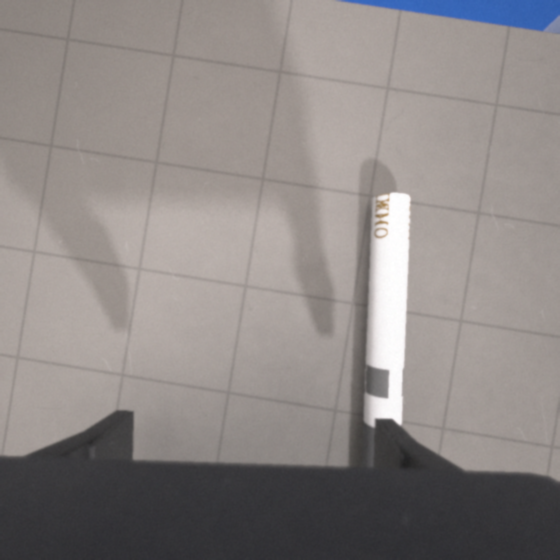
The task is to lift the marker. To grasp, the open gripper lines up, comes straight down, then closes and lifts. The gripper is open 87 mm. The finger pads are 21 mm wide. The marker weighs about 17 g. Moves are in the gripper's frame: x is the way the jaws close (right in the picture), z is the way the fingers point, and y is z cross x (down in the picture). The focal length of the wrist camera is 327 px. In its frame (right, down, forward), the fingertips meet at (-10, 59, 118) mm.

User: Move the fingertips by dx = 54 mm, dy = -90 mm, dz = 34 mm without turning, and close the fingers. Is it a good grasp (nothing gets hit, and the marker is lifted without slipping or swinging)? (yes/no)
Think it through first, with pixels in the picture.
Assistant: Open fingertips: (288, 213) and (477, 217)
Their height above the table: 3 mm
Way in: clear.
The fingers overlap it by 13 mm from their tips.
Width at the pads: 15 mm
Once gripped, the pads press on it head-on.
Weight: about 17 g
Center of mass: (384, 355), 64 mm horizontally from the middle of where it's gripped
The pads can hold that.
Answer: yes

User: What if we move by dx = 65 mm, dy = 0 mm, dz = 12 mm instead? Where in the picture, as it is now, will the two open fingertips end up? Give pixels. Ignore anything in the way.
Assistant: (311, 430) and (532, 436)

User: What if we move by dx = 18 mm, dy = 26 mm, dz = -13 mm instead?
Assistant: (169, 540) and (440, 549)
